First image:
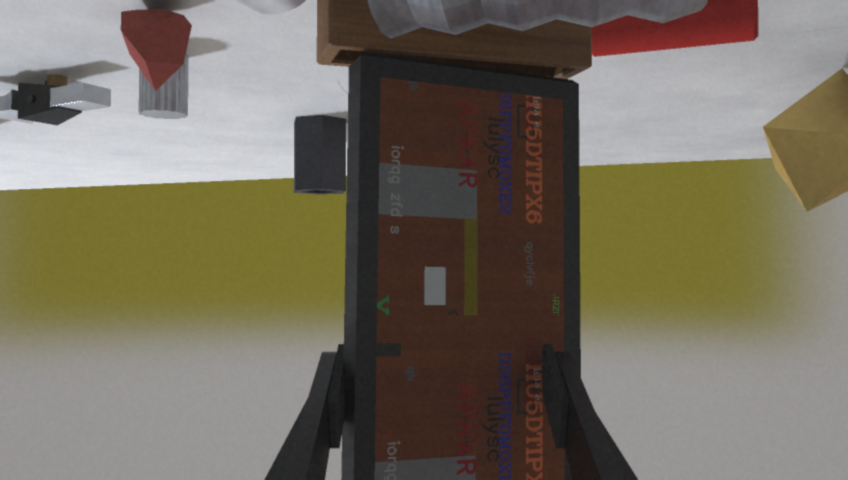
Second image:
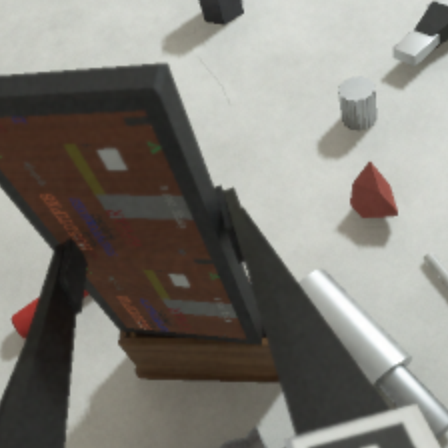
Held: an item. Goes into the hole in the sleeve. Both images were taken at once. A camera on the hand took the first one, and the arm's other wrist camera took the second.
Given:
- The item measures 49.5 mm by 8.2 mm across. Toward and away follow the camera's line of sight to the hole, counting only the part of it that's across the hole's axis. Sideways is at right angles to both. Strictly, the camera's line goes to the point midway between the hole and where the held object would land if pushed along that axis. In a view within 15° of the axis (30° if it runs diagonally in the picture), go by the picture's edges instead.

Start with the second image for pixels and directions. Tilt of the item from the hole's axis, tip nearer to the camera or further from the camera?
further
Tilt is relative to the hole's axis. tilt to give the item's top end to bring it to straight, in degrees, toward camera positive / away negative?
-3°
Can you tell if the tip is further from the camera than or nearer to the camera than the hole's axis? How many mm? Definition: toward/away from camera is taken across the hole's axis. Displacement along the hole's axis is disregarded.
0 mm
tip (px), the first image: (467, 70)
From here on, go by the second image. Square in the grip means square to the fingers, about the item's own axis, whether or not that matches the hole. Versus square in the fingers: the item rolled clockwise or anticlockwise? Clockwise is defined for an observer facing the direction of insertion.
clockwise
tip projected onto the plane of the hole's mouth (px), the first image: (467, 64)
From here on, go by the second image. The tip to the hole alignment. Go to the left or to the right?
right
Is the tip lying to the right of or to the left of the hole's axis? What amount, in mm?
3 mm left
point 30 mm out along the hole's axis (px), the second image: (173, 281)
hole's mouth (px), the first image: (455, 65)
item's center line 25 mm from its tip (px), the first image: (466, 188)
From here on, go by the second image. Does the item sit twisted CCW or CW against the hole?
It sits twisted 5° CW.
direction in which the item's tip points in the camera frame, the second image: [0.30, 0.62, 0.72]
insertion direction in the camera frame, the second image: [0.32, 0.65, 0.69]
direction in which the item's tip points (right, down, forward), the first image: [0.01, -1.00, 0.08]
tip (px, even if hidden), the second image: (190, 327)
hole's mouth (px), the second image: (197, 323)
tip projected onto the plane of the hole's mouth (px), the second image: (191, 328)
